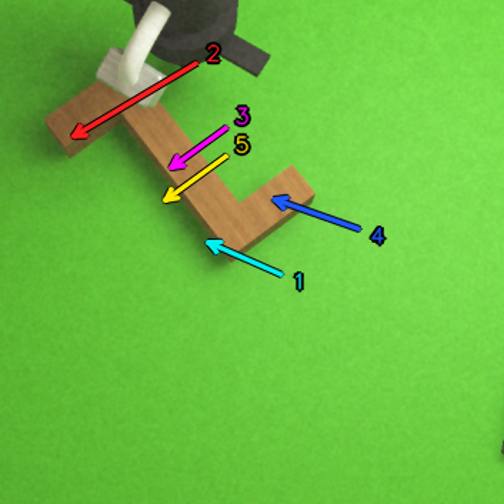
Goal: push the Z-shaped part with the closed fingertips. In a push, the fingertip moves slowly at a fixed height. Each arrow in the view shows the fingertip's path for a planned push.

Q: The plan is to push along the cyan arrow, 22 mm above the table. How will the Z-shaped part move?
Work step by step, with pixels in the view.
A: The push goes from [280, 274] to [208, 242].
In the view, it goes mostly left.
The center of mass is at [178, 161].
The push's line passes below the center of mass.
Pushing left, below the center of mass, turns it clockwise.
Answer: It slides, and turns clockwise by about 10° (seen from above).
